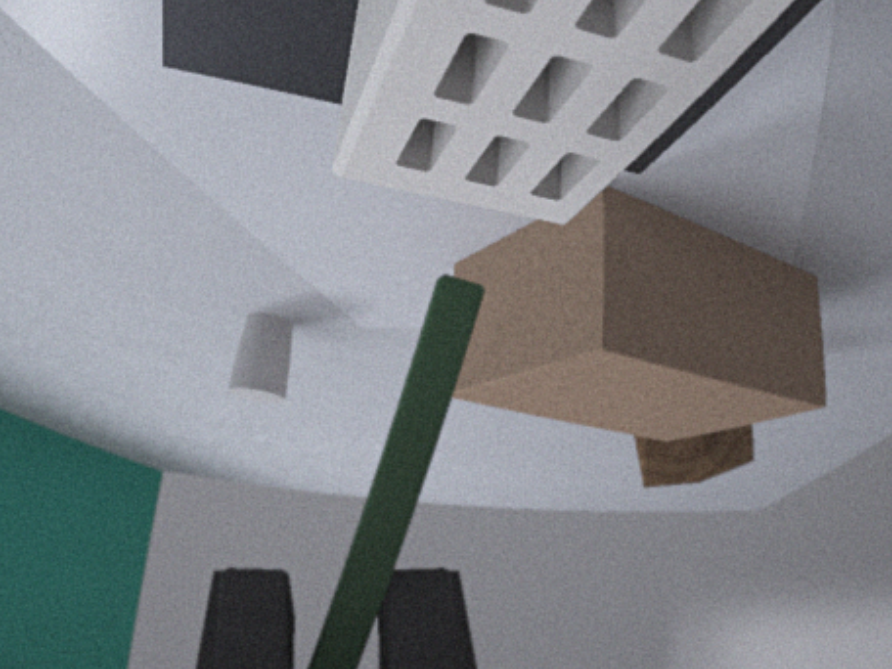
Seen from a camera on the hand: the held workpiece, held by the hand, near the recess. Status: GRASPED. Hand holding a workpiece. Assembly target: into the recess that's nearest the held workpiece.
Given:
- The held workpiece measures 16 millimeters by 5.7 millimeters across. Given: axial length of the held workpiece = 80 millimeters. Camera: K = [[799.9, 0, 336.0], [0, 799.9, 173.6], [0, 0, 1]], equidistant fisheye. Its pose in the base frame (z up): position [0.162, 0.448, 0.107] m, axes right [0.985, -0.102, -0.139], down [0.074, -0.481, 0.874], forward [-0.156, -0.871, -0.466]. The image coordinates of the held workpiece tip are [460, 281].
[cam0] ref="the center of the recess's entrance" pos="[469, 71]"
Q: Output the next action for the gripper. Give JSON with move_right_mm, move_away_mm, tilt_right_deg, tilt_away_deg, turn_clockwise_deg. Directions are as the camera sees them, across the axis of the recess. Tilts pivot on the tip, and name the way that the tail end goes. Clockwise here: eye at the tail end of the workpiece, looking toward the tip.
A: {"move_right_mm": -0.8, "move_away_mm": -3.8, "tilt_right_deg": 12, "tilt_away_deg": -19, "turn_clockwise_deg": 12}
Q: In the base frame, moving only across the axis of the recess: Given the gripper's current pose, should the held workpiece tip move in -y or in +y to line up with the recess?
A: +y
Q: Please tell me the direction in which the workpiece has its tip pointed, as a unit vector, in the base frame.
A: [0.20, 0.31, -0.93]
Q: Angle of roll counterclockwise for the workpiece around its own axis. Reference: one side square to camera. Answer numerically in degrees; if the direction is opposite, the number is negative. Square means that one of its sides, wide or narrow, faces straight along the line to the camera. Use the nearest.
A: -3
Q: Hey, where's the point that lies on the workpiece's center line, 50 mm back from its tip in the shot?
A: [343, 632]
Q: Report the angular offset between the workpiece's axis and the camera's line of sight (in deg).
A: 87°
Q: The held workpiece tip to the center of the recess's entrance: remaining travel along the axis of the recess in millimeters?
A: 30.3 mm
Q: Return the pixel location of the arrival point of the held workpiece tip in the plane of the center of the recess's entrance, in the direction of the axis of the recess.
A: [473, 86]
